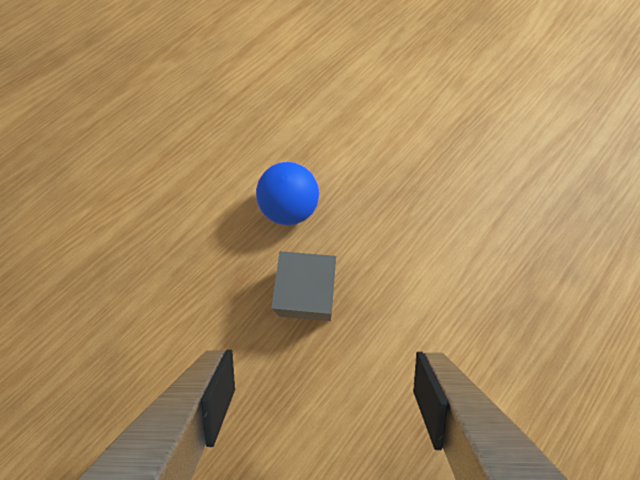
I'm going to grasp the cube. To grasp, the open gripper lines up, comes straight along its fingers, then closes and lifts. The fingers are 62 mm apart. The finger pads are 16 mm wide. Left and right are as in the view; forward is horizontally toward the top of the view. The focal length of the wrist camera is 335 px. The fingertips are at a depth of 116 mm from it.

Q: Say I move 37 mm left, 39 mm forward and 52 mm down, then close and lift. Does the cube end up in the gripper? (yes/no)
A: no
